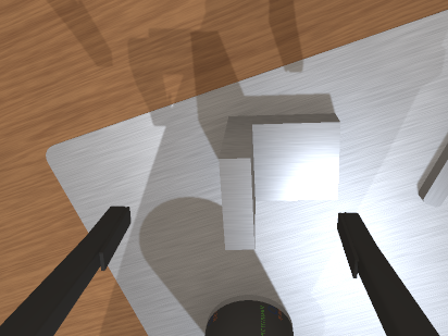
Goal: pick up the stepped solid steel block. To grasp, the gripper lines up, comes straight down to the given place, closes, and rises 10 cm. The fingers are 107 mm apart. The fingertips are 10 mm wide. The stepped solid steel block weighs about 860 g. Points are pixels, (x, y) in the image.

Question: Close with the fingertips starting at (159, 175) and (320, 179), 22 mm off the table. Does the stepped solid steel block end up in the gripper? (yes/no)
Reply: yes
